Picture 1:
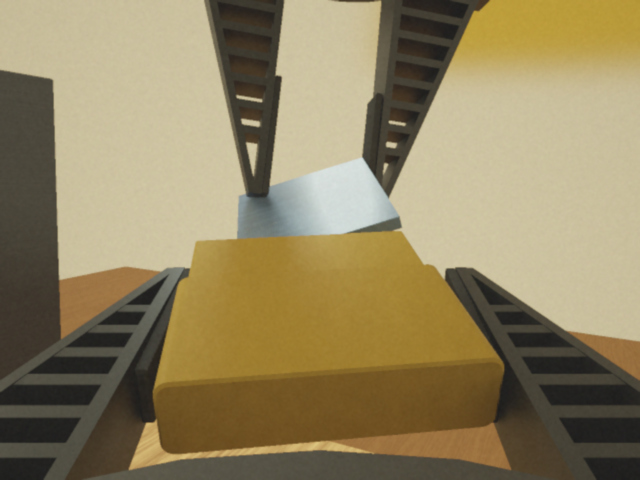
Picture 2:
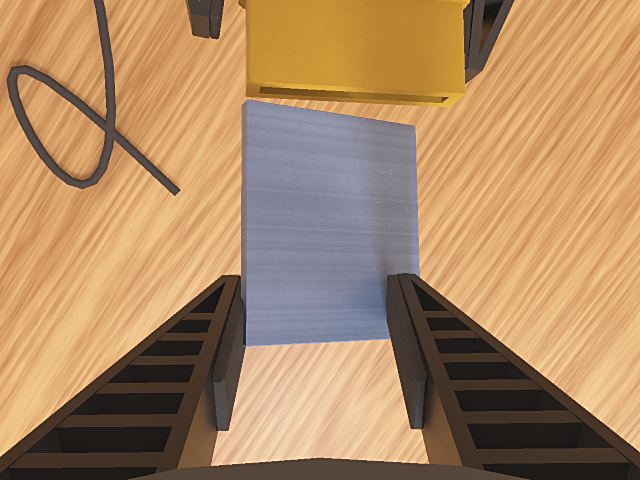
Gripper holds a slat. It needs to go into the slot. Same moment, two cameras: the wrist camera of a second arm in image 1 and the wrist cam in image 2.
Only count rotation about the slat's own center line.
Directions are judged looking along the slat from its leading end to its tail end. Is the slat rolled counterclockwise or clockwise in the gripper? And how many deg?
Counterclockwise, 26°
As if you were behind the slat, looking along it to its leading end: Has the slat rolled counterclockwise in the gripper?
No
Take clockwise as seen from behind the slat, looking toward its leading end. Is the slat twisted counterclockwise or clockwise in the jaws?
Clockwise
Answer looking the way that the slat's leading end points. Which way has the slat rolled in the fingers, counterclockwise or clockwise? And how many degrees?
Clockwise, 26°
